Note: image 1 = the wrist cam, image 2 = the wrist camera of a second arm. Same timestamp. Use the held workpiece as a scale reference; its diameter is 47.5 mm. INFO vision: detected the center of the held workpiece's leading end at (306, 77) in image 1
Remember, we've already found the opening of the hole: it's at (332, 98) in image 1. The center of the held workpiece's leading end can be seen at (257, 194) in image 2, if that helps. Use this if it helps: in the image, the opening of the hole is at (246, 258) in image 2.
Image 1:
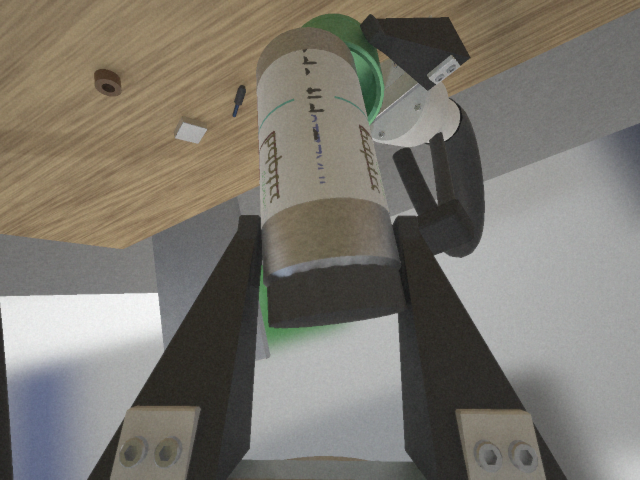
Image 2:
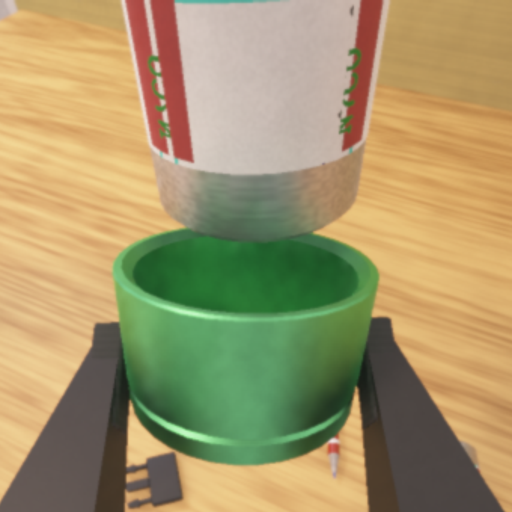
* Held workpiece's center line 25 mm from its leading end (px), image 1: (311, 116)
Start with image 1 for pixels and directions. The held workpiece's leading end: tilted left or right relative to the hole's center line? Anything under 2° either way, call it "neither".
Left
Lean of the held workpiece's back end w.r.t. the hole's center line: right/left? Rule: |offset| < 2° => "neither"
Right
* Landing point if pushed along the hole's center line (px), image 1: (307, 67)
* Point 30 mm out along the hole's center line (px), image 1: (332, 131)
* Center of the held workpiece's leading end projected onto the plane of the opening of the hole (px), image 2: (256, 232)
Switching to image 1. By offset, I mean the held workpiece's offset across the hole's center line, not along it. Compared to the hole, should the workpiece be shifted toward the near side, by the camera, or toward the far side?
Toward the far side, 15 mm.
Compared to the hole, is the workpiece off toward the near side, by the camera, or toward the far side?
Toward the near side, 15 mm.
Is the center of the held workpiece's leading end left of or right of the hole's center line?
Left
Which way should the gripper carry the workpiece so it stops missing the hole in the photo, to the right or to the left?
It should carry it to the right.
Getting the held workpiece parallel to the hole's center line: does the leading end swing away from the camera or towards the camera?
Away
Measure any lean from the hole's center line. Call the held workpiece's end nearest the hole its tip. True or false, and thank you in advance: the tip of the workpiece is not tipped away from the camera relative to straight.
True
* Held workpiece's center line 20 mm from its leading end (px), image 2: (256, 103)
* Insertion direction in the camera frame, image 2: [-0.03, 0.85, 0.53]
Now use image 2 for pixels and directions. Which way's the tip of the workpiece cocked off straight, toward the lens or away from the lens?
Away
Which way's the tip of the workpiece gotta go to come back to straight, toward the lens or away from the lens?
Toward
